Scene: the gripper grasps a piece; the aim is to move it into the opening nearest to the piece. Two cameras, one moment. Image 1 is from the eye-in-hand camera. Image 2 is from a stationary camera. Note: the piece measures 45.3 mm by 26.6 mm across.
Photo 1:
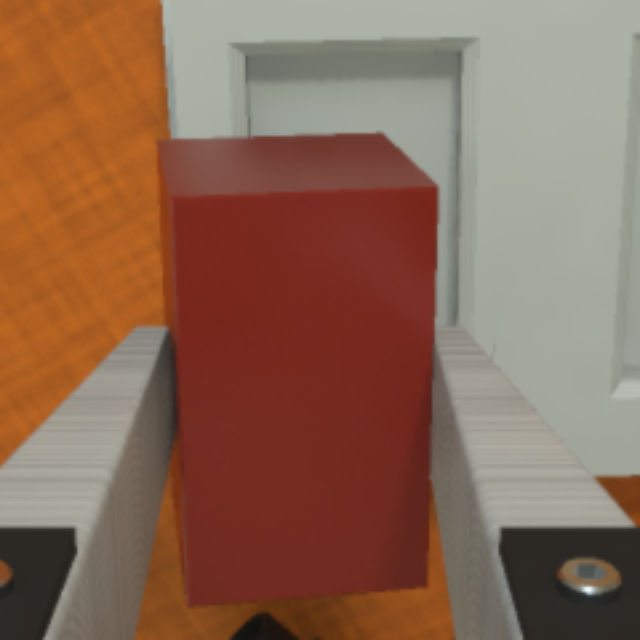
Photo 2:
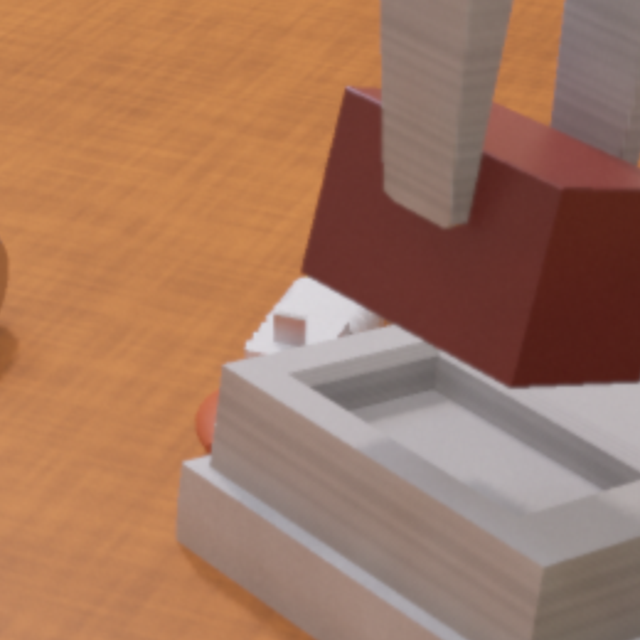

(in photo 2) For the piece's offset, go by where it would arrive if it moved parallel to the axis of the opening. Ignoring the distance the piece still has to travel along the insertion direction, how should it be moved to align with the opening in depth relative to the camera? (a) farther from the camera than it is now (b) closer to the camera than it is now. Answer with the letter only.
a

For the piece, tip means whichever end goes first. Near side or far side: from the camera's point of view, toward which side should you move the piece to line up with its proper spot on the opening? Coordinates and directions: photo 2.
Far side

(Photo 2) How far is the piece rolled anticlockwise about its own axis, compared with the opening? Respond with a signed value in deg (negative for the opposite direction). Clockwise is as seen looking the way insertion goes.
-1

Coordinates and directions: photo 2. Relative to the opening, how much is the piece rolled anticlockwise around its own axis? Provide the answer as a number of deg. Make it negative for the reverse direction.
-1

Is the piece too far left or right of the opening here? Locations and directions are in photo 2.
left

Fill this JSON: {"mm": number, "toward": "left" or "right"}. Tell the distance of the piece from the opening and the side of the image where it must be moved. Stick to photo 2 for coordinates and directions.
{"mm": 4, "toward": "right"}

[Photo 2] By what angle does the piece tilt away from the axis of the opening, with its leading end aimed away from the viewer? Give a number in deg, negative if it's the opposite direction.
-8

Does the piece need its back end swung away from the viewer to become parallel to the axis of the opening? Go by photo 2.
no
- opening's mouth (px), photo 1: (356, 231)
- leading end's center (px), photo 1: (273, 318)
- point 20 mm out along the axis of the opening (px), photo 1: (360, 278)
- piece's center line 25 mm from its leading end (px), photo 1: (302, 393)
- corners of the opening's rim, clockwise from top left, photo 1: (243, 58), (463, 53), (458, 388), (258, 392)
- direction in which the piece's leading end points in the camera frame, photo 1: [-0.16, -0.34, 0.93]
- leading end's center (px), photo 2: (467, 328)
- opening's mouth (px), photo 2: (477, 421)
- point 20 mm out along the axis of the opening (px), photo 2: (497, 298)
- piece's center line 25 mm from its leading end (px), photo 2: (509, 163)
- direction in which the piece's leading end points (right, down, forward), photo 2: [-0.23, 0.95, 0.19]
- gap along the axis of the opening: 19 mm
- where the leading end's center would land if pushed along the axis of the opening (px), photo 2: (448, 449)
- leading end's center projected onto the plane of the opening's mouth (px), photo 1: (277, 269)
